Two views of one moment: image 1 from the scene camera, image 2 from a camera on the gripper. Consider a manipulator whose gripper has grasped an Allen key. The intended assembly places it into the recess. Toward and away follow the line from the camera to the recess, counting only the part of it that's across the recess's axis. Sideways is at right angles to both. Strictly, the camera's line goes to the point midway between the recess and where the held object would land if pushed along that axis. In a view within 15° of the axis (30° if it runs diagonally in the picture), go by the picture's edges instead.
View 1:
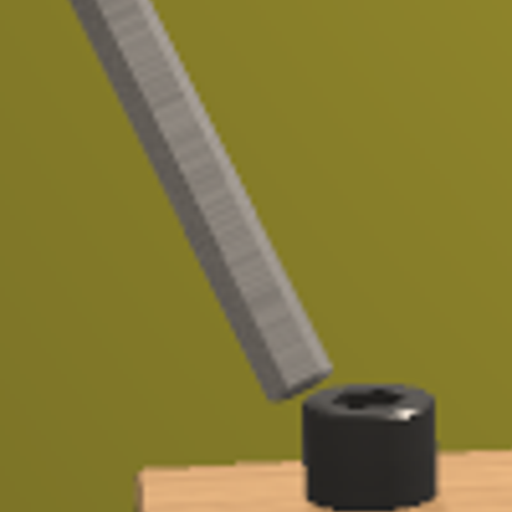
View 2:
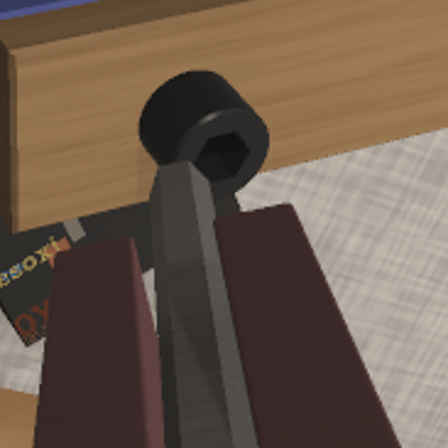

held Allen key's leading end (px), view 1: x=302, y=388
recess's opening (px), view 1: x=367, y=399
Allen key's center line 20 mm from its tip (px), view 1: x=210, y=202
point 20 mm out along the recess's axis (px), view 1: x=360, y=193
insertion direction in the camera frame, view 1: [0.03, 0.92, 0.40]
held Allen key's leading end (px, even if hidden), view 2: x=178, y=187
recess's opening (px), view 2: x=221, y=157
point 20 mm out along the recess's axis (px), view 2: x=305, y=257
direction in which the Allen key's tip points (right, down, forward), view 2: [0.07, -0.22, 0.97]
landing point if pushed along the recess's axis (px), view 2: x=172, y=178
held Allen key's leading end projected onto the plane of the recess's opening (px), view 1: x=303, y=406

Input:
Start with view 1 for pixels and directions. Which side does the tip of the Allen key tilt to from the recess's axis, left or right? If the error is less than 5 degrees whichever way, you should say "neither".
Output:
right

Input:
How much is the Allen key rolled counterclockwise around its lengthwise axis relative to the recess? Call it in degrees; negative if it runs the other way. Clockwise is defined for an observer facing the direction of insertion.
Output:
10

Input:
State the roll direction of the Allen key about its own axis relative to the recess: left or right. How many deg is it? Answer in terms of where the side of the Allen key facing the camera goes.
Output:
10 degrees right

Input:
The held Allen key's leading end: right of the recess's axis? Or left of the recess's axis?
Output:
left

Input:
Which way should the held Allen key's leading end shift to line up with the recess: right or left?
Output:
right

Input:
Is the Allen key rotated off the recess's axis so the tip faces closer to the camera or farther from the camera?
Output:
closer

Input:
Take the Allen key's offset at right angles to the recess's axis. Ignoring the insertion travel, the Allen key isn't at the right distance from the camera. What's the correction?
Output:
Move it farther from the camera.
